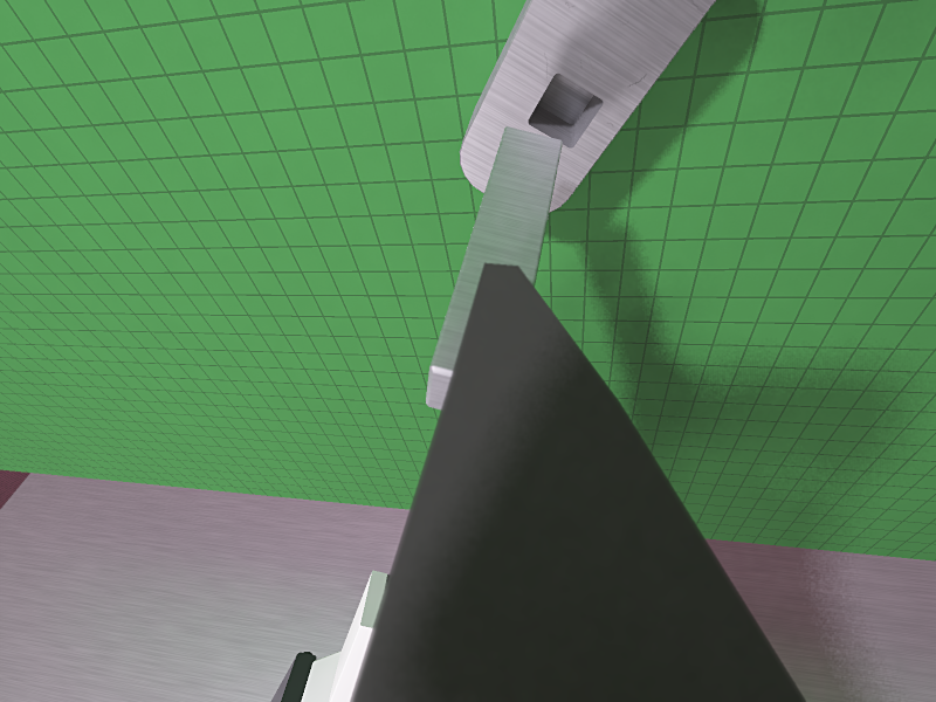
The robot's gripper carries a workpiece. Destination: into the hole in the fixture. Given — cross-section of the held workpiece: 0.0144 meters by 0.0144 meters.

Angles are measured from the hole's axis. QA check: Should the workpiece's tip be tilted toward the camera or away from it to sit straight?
The tip should be tilted 7° away from the camera.

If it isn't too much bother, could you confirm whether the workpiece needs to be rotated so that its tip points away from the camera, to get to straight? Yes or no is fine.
Yes

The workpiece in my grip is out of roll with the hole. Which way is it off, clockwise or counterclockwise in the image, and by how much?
Counterclockwise, by 17°.

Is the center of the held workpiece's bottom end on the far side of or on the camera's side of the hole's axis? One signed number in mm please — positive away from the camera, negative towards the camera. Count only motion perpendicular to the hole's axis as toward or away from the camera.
2

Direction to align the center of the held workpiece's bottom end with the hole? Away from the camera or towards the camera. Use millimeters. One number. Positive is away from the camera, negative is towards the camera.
-2

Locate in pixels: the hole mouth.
(564, 112)

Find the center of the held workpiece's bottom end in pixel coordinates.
(527, 157)

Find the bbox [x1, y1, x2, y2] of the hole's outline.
[526, 71, 604, 149]

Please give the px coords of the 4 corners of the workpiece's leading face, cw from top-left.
(508, 127), (559, 140), (546, 184), (498, 172)

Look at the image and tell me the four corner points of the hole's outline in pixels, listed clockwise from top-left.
(556, 71), (604, 101), (572, 149), (526, 123)

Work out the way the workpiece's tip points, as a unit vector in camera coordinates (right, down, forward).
[0.21, -0.81, 0.54]

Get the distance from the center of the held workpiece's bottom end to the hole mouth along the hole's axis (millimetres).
22 mm

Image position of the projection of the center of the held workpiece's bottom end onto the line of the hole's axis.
(561, 151)

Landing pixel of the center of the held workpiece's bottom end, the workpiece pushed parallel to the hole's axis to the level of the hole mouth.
(534, 119)
